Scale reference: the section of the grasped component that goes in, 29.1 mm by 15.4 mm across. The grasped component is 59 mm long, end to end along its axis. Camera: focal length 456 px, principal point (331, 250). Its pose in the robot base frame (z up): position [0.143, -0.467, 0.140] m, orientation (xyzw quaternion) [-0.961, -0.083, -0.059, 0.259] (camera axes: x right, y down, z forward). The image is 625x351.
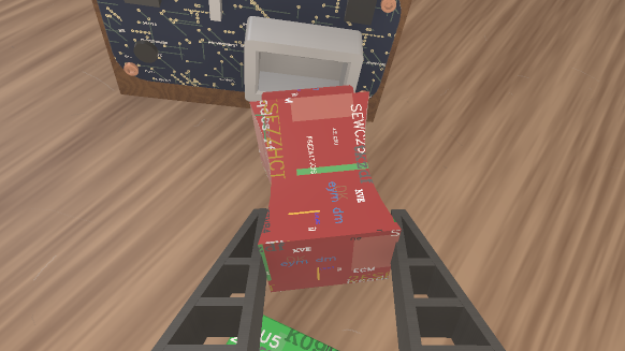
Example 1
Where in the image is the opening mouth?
(301, 79)
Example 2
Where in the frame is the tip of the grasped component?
(307, 105)
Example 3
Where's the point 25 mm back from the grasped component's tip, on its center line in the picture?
(316, 164)
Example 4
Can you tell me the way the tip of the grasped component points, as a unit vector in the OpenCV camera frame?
[-0.13, -0.87, 0.47]
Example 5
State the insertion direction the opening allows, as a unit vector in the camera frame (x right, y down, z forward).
[-0.01, -0.87, 0.49]
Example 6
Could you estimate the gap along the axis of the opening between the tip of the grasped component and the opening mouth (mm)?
13.6
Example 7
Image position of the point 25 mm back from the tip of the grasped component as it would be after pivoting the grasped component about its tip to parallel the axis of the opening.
(306, 164)
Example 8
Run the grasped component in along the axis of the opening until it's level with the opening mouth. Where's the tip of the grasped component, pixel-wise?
(308, 78)
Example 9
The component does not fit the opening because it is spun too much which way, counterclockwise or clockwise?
counterclockwise
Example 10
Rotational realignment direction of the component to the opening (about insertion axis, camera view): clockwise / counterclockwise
clockwise
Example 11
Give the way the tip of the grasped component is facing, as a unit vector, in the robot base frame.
[-0.26, 0.97, 0.00]
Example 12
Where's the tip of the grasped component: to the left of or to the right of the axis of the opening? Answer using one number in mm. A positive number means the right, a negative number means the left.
2.4
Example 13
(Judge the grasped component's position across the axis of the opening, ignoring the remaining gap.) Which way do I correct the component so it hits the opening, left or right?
left
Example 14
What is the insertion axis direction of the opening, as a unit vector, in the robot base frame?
[-0.14, 0.99, 0.00]
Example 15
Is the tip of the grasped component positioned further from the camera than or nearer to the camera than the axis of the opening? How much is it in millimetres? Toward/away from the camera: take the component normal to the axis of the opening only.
0.6 mm nearer
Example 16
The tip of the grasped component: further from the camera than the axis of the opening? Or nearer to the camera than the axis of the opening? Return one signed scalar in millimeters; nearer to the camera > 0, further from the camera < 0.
0.6
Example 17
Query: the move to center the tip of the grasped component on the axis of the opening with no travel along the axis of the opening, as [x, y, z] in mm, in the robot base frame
[-2.3, -0.3, -0.8]
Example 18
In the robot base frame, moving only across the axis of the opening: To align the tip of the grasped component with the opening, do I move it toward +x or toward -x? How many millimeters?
2.3 mm -x
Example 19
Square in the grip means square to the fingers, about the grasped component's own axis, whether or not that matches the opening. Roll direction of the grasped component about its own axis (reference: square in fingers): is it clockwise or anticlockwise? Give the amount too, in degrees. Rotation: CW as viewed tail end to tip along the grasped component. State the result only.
0 degrees
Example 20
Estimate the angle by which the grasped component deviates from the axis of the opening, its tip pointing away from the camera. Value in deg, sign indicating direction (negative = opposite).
-1
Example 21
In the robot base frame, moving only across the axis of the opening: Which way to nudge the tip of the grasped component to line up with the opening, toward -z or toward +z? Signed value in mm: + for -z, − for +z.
0.8
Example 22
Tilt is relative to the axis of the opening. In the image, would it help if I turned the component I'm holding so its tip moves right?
Yes
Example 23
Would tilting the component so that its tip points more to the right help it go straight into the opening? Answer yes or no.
yes
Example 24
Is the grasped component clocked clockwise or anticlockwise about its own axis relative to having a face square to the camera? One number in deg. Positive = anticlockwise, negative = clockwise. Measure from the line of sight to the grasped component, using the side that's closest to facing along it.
-4
